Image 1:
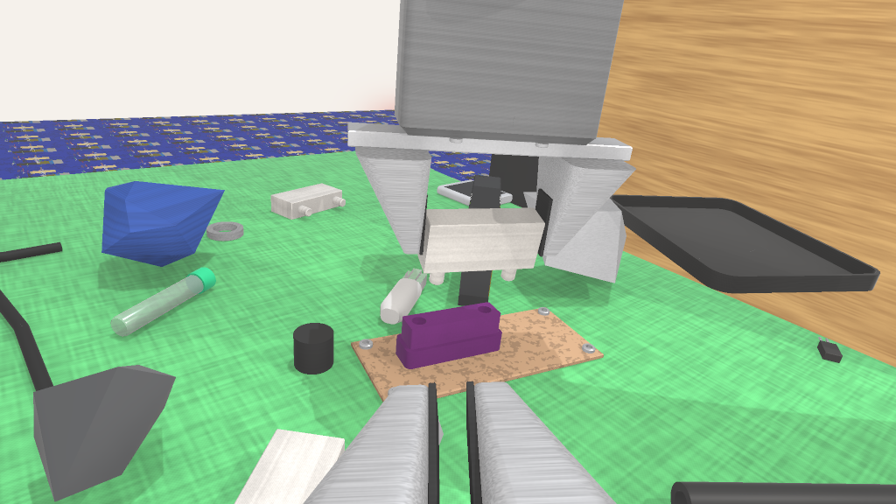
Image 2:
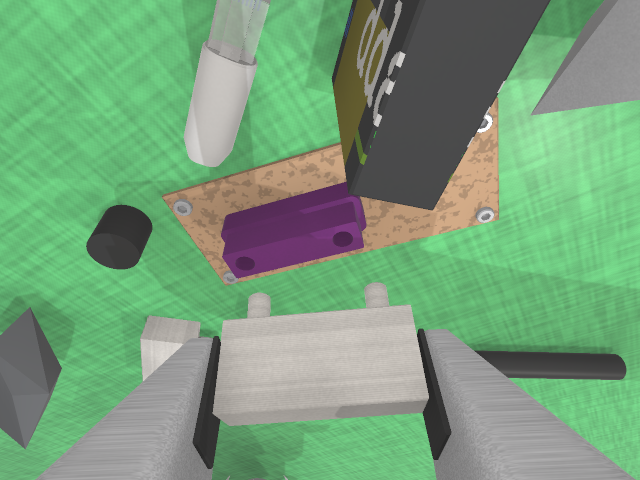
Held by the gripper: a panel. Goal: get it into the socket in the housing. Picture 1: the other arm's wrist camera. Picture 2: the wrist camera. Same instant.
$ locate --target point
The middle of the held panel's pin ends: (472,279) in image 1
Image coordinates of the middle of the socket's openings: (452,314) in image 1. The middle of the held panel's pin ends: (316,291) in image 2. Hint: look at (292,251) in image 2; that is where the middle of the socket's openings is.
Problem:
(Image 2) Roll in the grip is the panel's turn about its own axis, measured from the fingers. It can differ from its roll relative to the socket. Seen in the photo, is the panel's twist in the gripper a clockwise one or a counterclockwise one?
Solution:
It's a counterclockwise twist.
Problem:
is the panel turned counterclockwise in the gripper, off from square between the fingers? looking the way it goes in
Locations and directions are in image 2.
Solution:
yes
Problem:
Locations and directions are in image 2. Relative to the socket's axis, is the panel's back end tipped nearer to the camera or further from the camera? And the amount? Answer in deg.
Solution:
further, 11°
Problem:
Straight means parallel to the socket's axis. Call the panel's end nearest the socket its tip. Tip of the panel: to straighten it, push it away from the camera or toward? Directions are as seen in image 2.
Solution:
Away
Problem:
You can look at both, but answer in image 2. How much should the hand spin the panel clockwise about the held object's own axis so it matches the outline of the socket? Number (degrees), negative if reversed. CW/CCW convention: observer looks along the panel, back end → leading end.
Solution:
-11
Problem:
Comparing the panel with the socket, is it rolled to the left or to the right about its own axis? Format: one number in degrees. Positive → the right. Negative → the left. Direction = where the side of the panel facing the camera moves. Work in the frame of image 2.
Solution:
11
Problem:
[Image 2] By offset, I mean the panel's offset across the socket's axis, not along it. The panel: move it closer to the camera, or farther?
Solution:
Farther
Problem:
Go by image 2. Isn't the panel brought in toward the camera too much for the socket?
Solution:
Yes
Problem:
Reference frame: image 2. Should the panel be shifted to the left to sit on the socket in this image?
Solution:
Yes
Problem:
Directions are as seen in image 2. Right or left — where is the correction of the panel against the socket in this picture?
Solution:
Left
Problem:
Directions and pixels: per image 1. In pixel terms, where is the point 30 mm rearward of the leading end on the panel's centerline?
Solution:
(483,223)
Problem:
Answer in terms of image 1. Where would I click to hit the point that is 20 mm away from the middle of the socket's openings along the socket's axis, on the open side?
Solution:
(457,276)
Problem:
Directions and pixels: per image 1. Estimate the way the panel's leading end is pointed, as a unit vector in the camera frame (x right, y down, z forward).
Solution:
[-0.14, 0.81, 0.57]
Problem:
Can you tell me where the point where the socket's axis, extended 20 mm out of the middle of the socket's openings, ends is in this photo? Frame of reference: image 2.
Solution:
(291,299)
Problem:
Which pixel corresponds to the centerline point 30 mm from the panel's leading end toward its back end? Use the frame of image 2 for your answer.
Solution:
(321,398)
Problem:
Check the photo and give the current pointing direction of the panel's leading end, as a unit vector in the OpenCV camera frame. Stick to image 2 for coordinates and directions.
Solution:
[-0.04, -0.80, 0.60]
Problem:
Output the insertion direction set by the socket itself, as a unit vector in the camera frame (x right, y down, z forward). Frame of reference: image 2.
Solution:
[-0.03, -0.67, 0.74]
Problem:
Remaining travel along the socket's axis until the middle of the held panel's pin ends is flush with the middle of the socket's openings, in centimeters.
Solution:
1.80 cm
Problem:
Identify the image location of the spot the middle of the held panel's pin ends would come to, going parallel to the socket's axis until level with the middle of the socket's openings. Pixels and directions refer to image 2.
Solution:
(315,249)
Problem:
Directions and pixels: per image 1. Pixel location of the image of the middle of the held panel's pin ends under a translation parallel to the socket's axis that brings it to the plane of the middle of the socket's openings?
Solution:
(468,314)
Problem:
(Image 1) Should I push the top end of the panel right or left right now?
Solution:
Left
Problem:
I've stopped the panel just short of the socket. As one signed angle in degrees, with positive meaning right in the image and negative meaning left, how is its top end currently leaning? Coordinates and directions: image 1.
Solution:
3°
